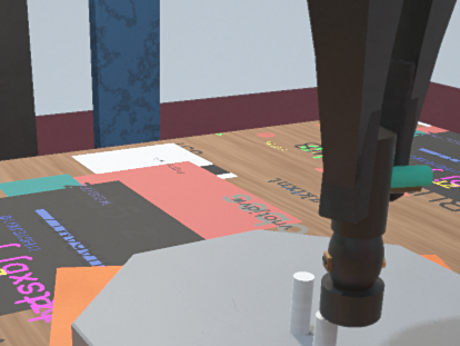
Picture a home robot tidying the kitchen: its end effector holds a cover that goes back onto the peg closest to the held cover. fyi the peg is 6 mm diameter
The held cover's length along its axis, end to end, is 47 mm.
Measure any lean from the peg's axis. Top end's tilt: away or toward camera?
toward
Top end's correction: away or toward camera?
away
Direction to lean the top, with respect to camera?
Away from the camera.
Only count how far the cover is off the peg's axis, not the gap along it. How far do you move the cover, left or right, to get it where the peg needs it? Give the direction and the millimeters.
5 mm left
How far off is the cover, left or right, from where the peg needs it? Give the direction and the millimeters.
5 mm right
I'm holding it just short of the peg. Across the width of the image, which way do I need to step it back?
To the left.
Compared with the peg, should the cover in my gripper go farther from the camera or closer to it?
It should go farther from the camera.
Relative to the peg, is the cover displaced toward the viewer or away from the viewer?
Toward the viewer
